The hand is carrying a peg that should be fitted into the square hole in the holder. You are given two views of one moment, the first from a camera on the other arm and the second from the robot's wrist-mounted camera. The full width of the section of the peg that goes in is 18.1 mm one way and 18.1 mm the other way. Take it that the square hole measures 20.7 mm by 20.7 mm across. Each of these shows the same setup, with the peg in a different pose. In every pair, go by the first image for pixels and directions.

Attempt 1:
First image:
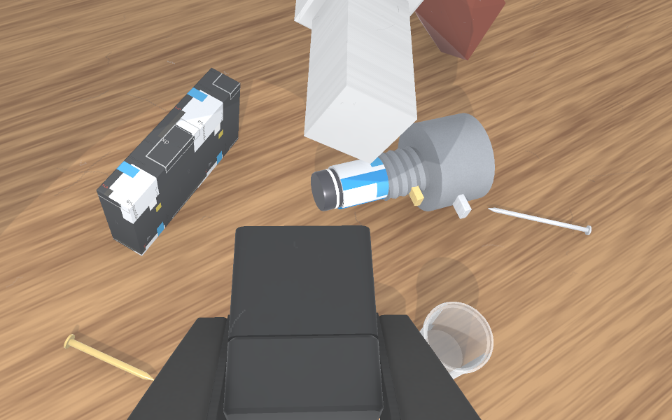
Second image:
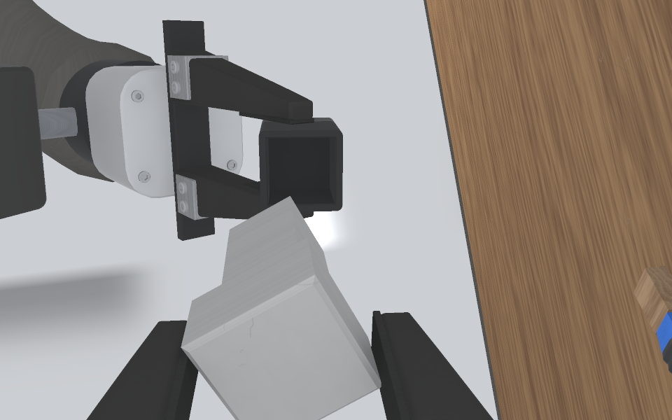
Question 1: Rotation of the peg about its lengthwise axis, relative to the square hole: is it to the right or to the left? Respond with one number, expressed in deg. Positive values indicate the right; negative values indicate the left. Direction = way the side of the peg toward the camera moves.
29

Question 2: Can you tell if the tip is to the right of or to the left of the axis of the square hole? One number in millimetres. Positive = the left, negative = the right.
-13

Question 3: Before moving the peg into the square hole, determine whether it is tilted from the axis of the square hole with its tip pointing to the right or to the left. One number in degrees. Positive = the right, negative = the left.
-3

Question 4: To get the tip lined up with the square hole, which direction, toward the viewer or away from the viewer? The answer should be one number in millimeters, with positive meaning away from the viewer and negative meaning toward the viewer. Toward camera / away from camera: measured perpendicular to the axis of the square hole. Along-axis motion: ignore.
7
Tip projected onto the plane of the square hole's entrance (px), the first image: (367, 239)

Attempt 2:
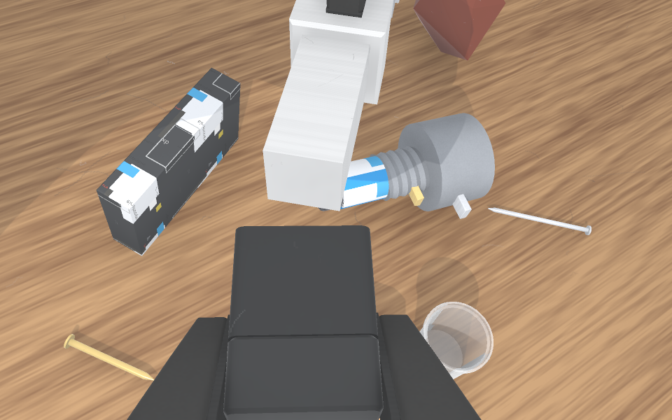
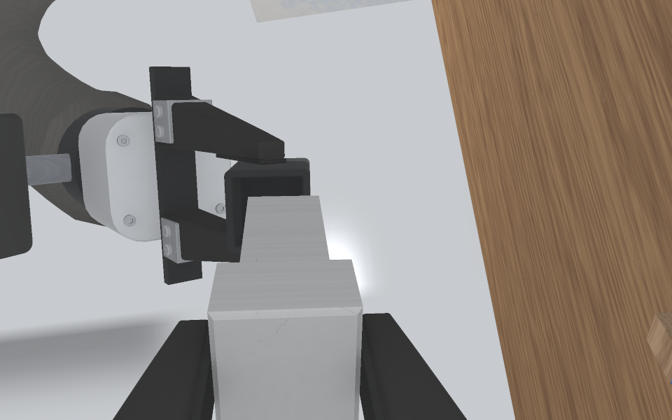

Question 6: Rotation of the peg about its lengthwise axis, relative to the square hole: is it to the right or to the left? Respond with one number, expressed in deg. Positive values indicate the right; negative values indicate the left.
-1

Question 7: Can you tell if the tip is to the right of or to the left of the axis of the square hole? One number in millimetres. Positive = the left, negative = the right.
0

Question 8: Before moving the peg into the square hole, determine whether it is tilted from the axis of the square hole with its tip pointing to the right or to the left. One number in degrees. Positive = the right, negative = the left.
-12

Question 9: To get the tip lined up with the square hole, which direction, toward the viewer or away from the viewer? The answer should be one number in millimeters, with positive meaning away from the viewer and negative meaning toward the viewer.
-6
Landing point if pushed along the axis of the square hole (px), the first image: (303, 271)

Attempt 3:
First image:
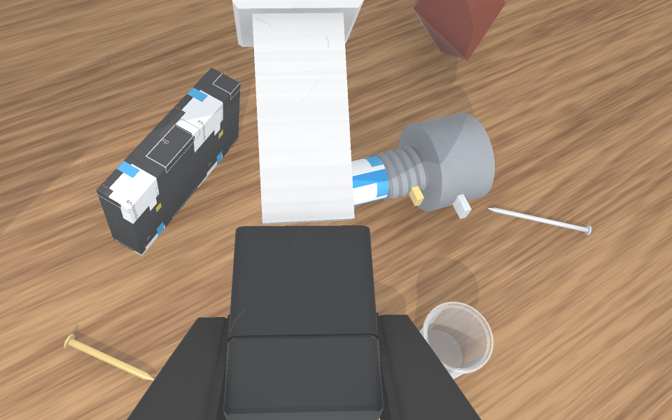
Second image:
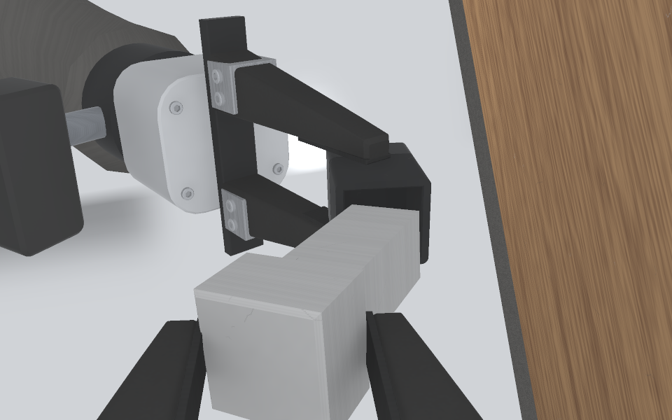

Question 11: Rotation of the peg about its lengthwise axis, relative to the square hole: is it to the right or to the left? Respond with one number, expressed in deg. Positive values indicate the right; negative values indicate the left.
3

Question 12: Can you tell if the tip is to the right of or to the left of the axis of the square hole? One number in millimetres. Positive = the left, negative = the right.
-1

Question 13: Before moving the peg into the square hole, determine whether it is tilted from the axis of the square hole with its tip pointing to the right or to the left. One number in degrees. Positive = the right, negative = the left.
3

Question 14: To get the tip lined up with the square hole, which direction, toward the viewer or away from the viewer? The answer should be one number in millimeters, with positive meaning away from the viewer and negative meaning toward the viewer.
1
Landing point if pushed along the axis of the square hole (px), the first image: (306, 256)

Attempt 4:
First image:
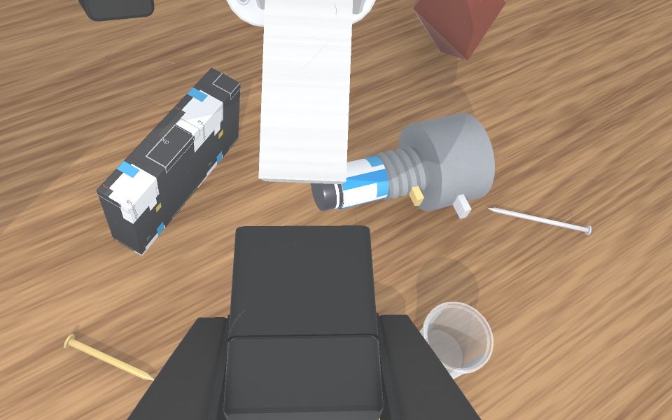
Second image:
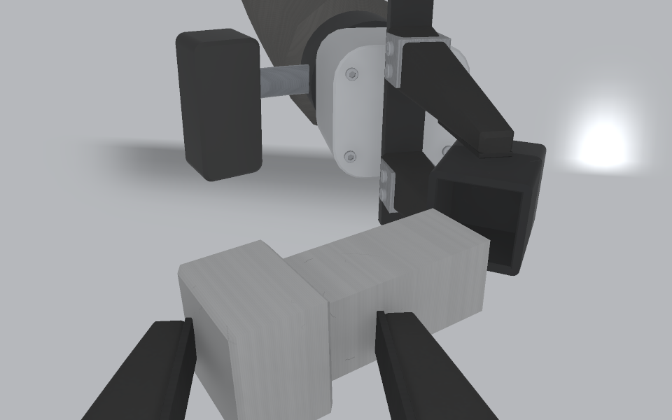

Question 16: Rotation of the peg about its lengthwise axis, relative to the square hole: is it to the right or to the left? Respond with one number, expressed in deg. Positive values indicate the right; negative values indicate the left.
0

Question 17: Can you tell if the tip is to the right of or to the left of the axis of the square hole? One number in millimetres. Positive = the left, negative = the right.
0

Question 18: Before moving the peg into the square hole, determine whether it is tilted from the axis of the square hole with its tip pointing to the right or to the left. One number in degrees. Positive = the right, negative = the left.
-2

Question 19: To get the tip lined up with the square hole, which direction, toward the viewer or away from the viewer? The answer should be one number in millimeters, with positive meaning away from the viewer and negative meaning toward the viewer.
0
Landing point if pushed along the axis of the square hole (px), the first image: (303, 258)

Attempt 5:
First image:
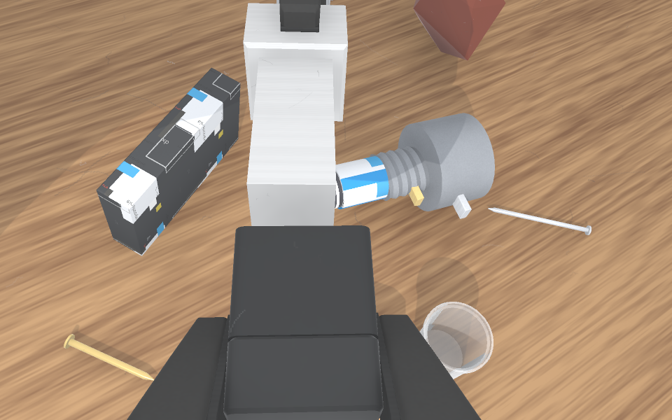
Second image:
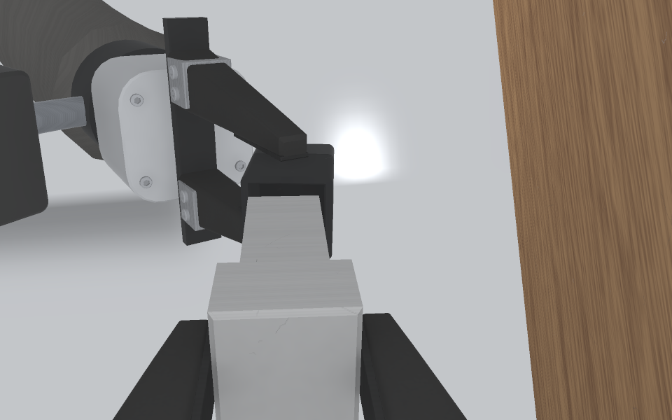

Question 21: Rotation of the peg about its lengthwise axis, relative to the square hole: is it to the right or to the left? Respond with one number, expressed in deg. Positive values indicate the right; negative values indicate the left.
0

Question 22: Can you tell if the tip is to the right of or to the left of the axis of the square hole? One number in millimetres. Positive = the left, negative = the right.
2

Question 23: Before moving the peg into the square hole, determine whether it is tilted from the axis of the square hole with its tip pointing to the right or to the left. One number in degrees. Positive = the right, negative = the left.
-1

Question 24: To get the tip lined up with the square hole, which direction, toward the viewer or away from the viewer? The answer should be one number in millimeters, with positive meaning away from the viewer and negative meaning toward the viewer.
0
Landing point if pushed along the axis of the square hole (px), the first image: (291, 258)

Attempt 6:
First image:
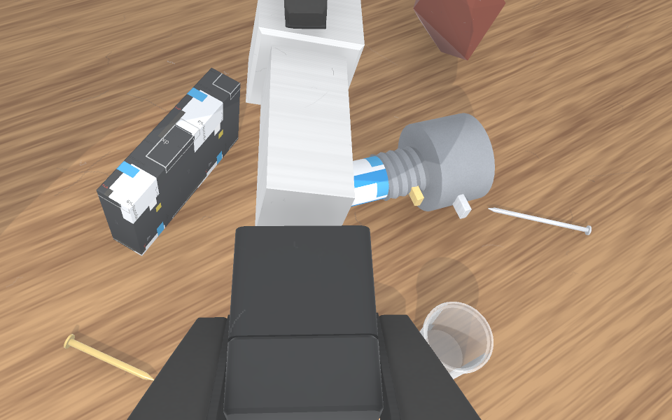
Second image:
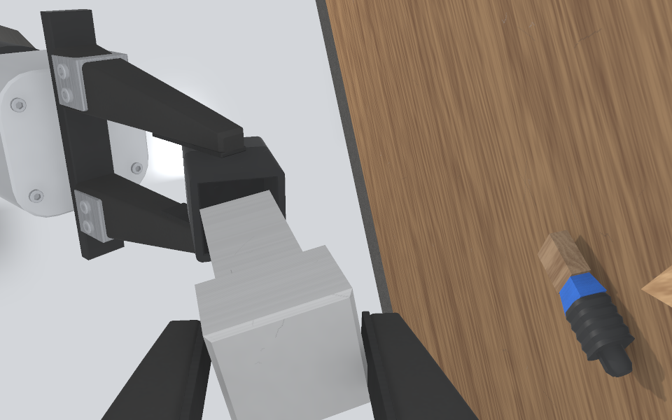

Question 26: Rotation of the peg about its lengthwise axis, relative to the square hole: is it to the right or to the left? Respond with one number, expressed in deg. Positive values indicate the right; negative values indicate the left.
11

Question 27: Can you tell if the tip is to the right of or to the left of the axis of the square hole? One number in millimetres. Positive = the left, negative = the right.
0

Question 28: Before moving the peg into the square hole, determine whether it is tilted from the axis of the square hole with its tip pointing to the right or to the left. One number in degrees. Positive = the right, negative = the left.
0

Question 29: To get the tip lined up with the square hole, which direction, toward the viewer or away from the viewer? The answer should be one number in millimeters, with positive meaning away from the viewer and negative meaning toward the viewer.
1
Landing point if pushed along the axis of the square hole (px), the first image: (302, 257)
